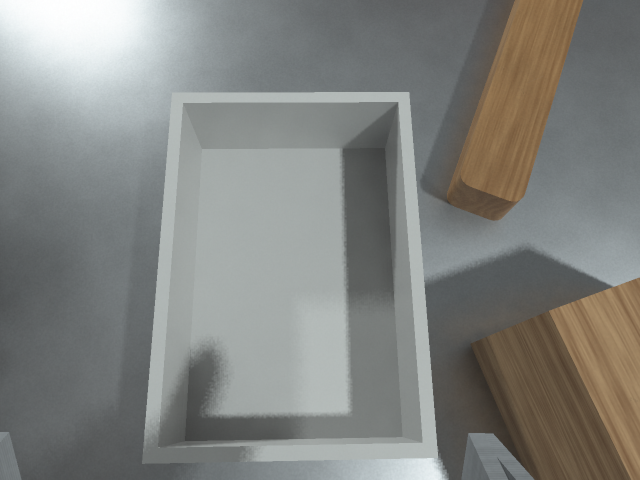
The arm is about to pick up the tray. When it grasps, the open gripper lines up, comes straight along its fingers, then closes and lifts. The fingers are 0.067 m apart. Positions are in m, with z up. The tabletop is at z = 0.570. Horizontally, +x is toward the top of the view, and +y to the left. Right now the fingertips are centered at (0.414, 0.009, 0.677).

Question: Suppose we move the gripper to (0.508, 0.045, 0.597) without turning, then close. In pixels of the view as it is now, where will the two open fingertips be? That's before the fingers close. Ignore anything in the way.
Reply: (80, 145) and (273, 147)

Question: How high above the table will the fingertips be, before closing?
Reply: 0.027 m

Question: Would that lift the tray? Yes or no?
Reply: Yes

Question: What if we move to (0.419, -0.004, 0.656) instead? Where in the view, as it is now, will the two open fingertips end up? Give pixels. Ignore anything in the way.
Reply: (151, 418) and (499, 419)

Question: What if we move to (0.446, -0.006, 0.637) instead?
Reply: (190, 298) and (467, 300)
